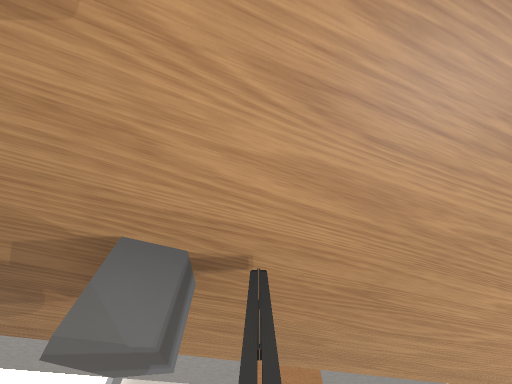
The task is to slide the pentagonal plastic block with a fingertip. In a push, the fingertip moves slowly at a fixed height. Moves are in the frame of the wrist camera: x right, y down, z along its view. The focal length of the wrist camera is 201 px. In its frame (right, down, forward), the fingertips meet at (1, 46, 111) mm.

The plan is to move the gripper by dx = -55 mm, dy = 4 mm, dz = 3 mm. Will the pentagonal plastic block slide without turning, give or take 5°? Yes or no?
Yes

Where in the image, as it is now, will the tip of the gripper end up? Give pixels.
(161, 280)

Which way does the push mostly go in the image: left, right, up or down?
left

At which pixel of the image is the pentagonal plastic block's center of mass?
(134, 306)

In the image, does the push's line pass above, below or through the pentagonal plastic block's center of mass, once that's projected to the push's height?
Through it

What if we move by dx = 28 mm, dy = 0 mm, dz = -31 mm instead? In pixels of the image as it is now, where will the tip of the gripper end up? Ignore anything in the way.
(329, 307)

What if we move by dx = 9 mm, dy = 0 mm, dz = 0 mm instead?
(275, 275)
